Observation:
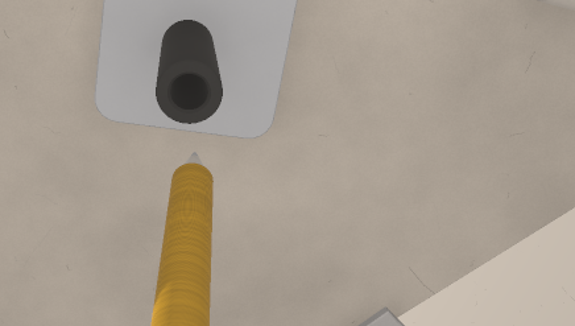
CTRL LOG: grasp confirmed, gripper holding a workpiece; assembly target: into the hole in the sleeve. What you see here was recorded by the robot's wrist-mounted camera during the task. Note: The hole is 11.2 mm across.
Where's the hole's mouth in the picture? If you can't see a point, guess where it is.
(189, 92)
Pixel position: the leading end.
(194, 153)
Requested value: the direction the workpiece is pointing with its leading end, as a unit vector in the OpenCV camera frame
[0.08, -0.40, 0.91]
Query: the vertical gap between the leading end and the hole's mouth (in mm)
26.5
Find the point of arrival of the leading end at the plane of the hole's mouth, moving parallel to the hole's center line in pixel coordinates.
(193, 116)
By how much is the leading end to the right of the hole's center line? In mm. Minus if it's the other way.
0.8
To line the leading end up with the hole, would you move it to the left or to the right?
Left
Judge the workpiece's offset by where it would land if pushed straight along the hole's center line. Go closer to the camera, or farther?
Closer.
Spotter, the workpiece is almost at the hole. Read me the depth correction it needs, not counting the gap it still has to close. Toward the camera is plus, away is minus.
+7.5 mm
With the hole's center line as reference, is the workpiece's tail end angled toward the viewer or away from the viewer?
Away
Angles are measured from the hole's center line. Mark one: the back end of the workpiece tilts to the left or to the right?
left
